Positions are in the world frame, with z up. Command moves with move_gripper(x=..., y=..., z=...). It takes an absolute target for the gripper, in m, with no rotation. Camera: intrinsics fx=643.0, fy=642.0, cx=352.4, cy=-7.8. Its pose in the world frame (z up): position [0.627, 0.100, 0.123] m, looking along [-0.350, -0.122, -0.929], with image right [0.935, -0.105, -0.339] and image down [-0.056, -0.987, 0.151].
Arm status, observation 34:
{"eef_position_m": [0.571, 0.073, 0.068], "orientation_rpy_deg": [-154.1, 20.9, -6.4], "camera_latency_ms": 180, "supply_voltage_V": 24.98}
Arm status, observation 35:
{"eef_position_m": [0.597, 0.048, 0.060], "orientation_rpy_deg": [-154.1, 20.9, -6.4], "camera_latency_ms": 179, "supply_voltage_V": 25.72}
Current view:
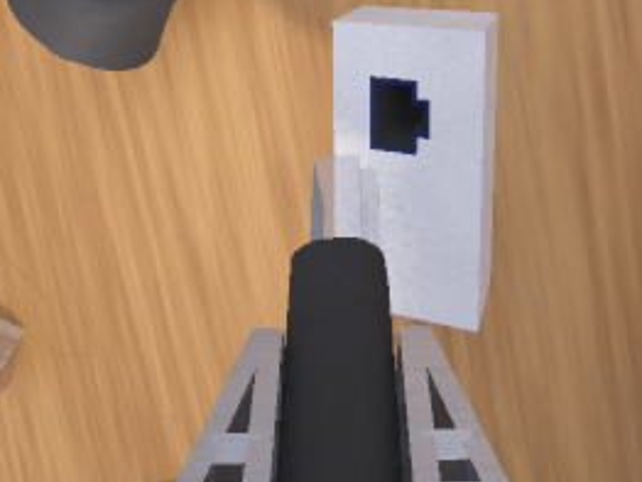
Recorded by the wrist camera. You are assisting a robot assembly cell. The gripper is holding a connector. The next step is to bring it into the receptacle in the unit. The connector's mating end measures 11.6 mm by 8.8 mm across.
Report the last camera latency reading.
179 ms

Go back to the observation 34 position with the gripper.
move_gripper(x=0.571, y=0.073, z=0.068)
